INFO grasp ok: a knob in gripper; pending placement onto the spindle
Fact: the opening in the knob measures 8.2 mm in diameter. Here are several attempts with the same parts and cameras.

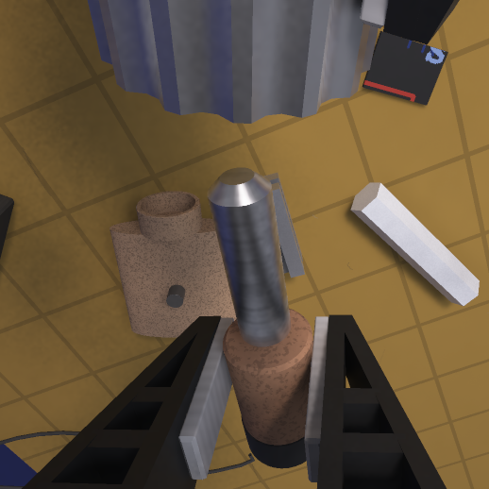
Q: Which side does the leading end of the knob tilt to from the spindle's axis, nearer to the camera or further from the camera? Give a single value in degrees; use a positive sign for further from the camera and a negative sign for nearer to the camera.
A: 12.2
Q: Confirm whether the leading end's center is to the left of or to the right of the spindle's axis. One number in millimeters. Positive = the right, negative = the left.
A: 2.8
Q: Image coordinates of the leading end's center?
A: (239, 46)
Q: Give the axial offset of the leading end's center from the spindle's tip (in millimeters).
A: 13.3 mm

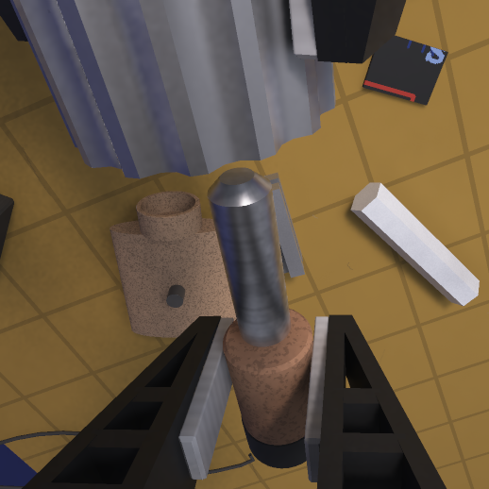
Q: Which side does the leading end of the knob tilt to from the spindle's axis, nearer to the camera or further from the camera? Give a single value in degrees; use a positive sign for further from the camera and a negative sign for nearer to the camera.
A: 0.0
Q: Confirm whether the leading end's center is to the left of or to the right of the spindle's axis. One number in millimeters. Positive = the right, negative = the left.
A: -1.9
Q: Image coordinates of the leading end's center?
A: (207, 112)
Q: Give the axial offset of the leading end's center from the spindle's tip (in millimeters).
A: 7.6 mm

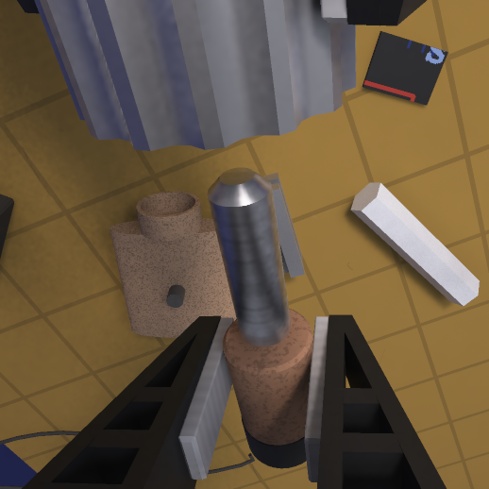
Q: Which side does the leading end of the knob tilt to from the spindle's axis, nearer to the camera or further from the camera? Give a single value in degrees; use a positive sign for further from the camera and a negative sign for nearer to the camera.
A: 0.0
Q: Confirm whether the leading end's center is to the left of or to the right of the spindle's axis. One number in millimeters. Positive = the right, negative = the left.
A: 0.0
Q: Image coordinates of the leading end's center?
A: (220, 89)
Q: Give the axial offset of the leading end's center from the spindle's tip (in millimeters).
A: 10.4 mm

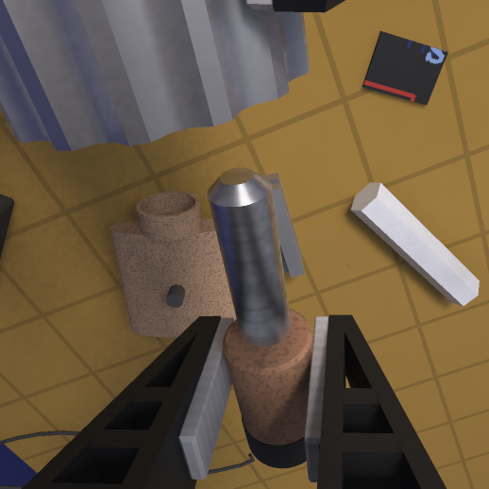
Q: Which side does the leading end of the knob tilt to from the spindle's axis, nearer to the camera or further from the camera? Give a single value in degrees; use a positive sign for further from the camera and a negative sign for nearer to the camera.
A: -2.4
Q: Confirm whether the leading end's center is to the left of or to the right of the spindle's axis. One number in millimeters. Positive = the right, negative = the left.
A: -5.3
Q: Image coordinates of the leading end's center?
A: (165, 85)
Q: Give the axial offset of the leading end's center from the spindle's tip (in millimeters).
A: 12.5 mm

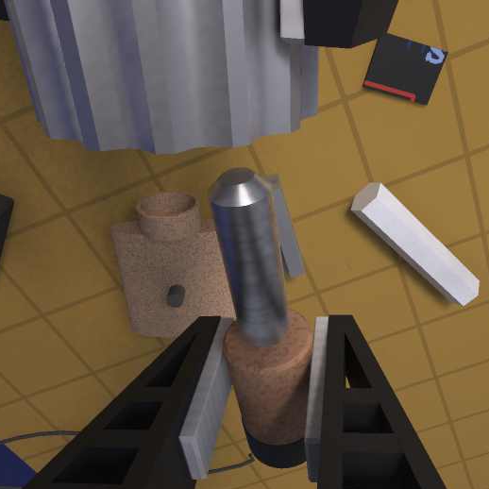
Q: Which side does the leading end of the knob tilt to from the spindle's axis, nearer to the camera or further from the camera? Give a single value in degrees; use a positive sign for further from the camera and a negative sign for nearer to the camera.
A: -5.8
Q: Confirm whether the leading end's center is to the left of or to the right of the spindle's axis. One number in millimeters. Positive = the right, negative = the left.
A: -4.1
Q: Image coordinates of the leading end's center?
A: (184, 108)
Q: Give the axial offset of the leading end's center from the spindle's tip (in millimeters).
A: 8.8 mm

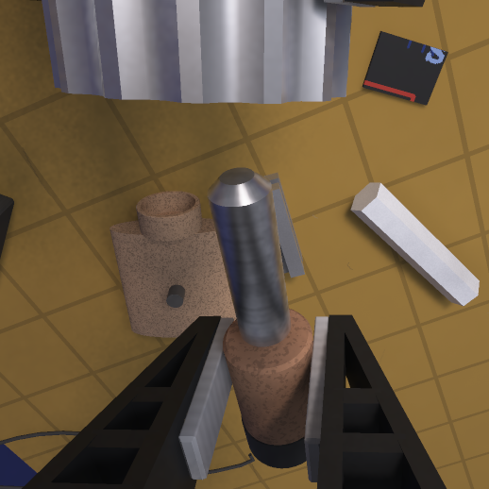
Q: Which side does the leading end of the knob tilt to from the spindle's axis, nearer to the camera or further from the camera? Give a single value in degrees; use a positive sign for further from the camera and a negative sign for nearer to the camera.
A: -14.3
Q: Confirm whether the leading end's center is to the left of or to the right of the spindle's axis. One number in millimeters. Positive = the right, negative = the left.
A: -1.3
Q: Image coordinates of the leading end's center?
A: (208, 89)
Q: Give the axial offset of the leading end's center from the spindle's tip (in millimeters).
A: 10.9 mm

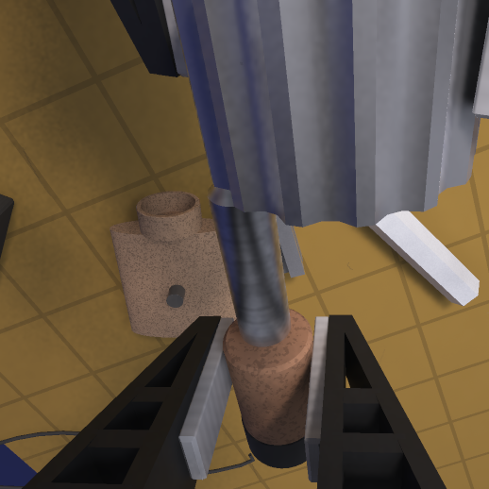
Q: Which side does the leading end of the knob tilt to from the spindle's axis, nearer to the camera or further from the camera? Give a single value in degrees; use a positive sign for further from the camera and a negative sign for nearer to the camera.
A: -0.1
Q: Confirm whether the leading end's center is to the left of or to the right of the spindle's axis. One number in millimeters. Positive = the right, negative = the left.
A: 12.0
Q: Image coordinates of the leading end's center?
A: (339, 153)
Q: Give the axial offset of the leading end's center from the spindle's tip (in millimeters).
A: 3.0 mm

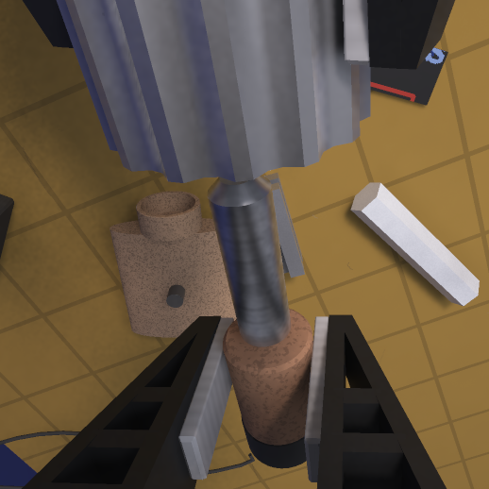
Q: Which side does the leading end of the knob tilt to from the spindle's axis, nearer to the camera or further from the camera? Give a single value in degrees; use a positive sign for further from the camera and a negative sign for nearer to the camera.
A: 0.0
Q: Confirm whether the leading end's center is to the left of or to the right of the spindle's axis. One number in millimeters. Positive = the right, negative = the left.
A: 1.6
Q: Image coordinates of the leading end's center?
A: (241, 118)
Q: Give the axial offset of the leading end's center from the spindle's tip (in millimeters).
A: 6.8 mm
